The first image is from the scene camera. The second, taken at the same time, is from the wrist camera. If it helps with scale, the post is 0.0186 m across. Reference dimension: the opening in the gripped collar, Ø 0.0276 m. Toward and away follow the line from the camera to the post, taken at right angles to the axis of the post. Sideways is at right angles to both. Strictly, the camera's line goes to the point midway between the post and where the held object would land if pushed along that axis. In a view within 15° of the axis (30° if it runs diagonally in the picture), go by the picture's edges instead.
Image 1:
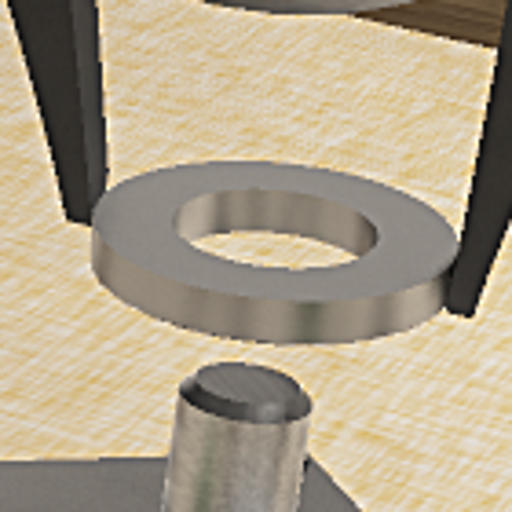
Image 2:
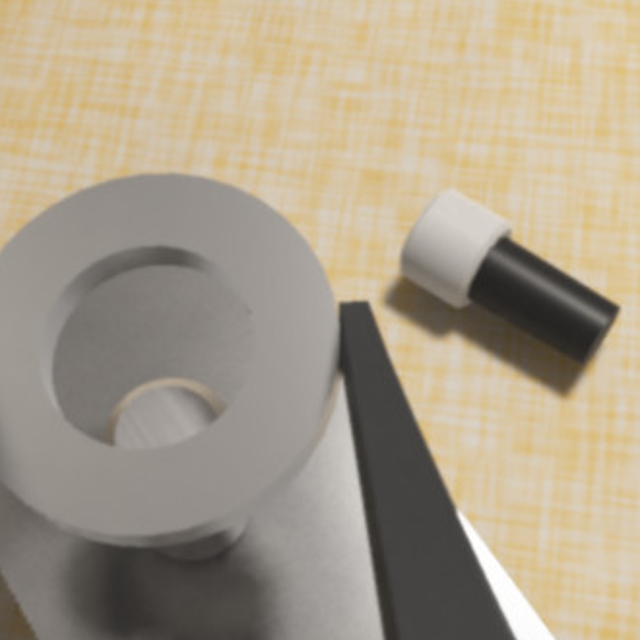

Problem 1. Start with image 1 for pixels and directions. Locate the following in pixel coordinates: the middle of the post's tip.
(247, 382)
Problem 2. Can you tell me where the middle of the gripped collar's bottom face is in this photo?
(271, 271)
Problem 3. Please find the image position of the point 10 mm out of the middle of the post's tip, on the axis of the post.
(258, 312)
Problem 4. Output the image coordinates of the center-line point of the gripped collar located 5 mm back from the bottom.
(274, 236)
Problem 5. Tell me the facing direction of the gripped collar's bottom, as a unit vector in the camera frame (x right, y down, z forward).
[-0.06, 0.82, 0.56]
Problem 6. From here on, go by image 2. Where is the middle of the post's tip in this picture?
(167, 434)
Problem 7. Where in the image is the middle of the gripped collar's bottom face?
(155, 361)
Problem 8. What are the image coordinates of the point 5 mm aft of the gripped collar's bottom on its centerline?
(148, 347)
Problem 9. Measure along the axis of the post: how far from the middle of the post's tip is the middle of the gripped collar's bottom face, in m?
0.0143 m
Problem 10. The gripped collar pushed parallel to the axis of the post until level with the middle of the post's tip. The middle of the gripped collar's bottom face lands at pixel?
(169, 402)
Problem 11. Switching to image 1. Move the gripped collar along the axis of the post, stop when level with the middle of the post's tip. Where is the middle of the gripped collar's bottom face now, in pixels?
(256, 371)
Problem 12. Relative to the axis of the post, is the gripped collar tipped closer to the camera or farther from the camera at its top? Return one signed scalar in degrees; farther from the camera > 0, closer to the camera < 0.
-3
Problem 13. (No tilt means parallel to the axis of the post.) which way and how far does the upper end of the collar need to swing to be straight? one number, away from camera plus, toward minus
+3°
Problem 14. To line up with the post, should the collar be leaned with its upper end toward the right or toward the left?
Its upper end should be leaned toward the right.
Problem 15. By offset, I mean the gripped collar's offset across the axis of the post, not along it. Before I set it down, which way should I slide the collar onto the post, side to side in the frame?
Left
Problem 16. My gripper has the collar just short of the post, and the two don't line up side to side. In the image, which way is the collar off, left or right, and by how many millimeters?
Right, 0.9 mm
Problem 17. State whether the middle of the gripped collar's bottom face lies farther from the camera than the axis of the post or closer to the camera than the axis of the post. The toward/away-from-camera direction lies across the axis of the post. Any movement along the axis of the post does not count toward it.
Farther
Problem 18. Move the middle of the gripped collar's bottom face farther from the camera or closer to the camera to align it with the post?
Closer
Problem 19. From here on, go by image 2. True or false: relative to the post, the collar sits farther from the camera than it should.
True
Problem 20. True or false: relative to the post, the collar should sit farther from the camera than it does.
False
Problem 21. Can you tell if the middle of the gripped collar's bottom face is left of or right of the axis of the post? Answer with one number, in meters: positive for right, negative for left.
0.0018
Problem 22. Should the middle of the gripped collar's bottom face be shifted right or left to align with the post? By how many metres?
0.0018 m left
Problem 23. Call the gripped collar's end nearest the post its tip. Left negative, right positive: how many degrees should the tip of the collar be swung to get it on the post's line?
-3°
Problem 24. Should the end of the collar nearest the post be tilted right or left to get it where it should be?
left
